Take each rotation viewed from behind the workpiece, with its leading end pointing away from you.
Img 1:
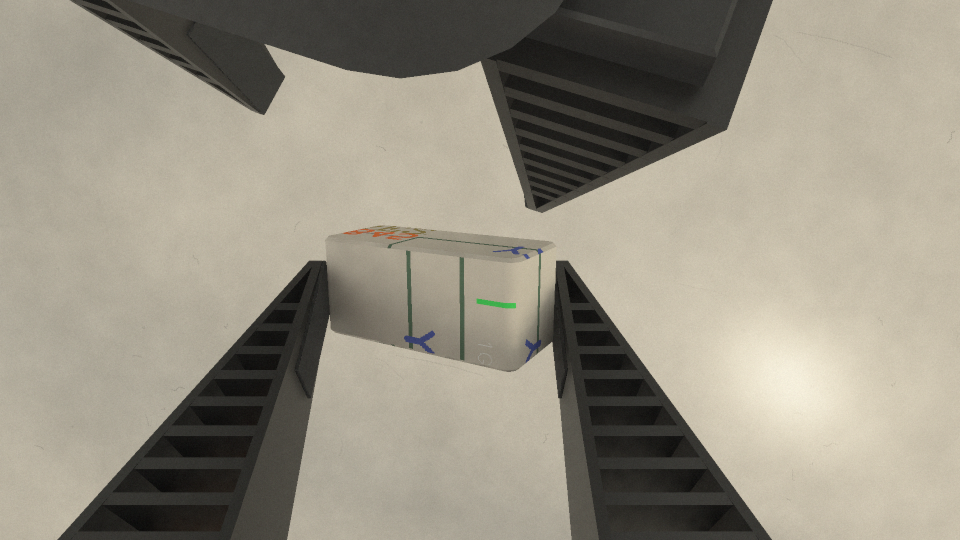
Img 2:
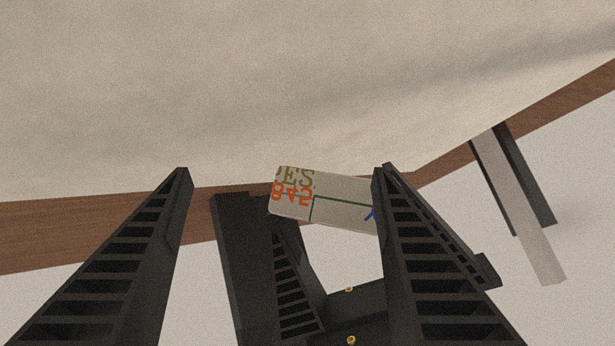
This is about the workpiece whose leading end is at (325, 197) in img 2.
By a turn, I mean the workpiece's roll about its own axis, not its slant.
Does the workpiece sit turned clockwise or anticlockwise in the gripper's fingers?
anticlockwise
